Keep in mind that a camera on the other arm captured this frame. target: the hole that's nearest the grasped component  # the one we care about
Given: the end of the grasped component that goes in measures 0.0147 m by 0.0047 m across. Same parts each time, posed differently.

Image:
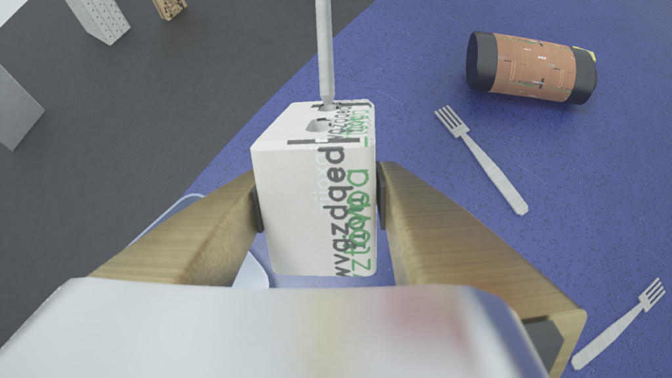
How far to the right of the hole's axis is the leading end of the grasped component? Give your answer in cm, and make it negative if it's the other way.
-0.06
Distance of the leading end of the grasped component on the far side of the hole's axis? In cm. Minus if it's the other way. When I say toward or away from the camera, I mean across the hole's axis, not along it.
-0.41
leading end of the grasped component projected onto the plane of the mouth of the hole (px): (328, 108)
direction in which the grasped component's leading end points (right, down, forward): [0.05, 0.95, 0.30]

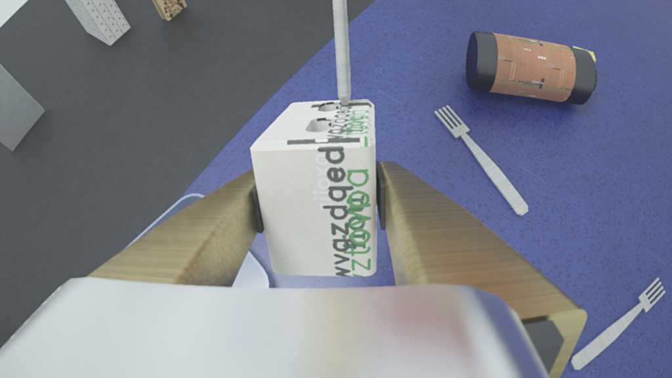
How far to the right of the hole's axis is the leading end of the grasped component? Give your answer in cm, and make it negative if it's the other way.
+0.66
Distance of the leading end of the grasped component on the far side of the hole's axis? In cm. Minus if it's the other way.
-0.08
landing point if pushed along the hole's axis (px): (345, 105)
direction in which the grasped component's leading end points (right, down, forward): [0.06, 0.91, 0.40]

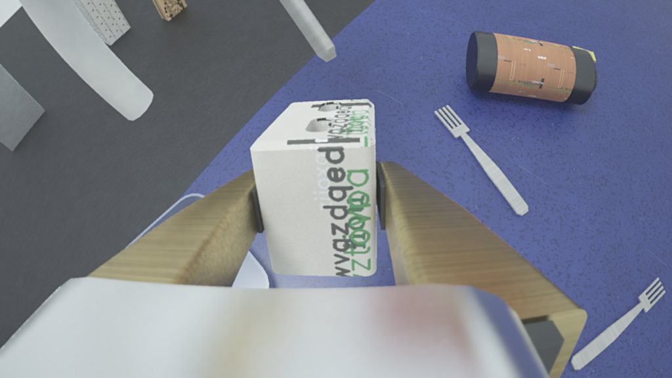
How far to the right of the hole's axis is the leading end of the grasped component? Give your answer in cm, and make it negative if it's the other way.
+0.20
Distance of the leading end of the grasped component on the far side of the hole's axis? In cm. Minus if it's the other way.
-0.26
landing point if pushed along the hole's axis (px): (334, 107)
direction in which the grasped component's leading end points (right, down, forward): [0.54, 0.77, 0.33]

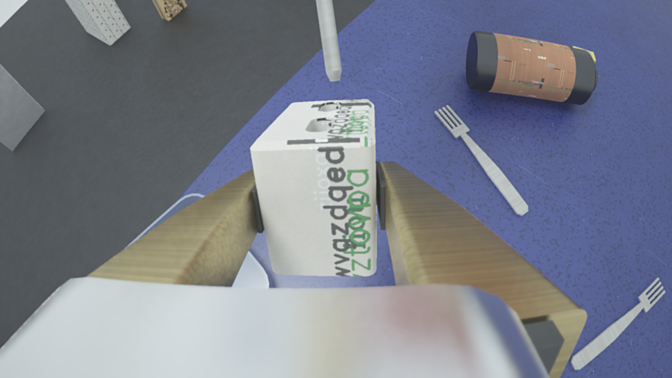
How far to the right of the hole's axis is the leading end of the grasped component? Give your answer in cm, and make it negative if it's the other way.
+0.28
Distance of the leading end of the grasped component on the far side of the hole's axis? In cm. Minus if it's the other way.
-0.34
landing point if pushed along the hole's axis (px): (336, 107)
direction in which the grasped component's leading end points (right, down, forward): [0.13, 0.94, 0.31]

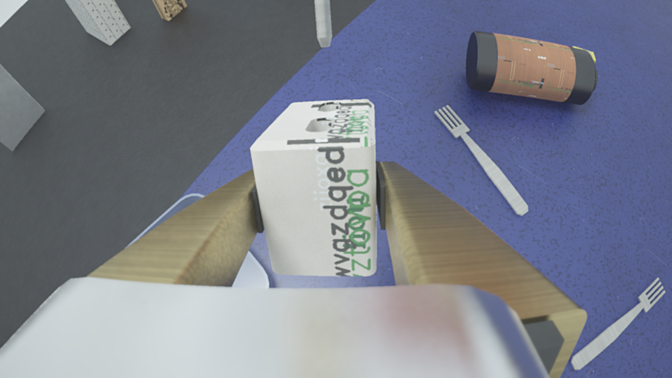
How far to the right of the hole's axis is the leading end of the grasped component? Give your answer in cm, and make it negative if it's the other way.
0.00
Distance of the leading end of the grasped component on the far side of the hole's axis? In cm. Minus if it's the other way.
0.00
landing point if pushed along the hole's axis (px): (329, 106)
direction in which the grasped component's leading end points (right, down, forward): [0.06, 0.90, 0.43]

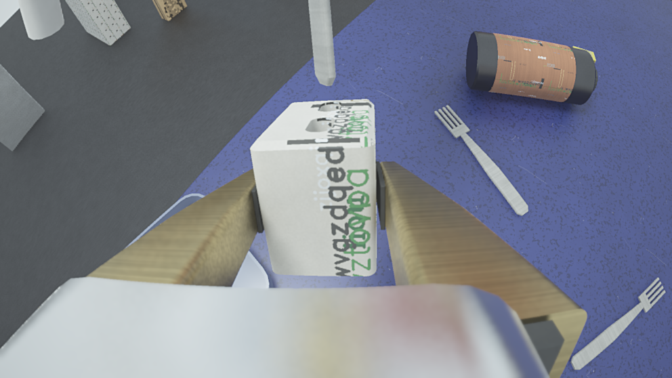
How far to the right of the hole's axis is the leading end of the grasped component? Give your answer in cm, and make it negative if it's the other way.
-0.10
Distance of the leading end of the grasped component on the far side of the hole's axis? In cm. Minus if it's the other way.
+0.67
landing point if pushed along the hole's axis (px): (327, 103)
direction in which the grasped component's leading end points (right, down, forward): [0.07, 0.87, 0.49]

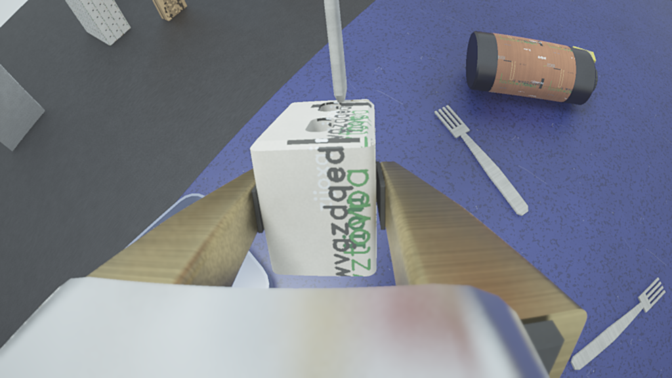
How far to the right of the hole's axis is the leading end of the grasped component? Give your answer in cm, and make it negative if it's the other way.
+0.52
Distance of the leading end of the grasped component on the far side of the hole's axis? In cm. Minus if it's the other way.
+0.46
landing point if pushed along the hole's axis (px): (341, 103)
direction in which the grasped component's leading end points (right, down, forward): [0.10, 0.85, 0.52]

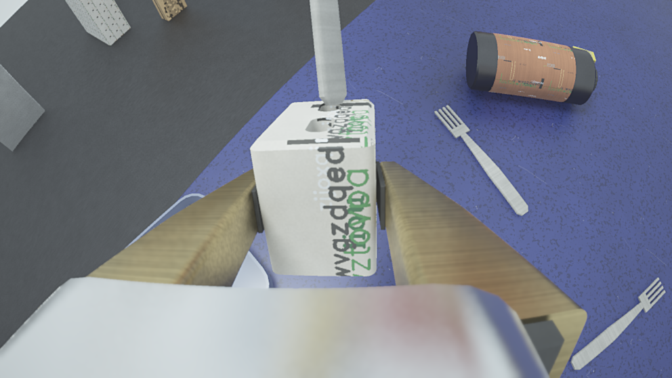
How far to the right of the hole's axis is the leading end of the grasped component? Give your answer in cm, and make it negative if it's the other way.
+0.19
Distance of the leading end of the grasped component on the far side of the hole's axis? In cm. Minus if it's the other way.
-0.02
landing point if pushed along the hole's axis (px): (334, 106)
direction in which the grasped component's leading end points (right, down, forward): [0.09, 0.95, 0.29]
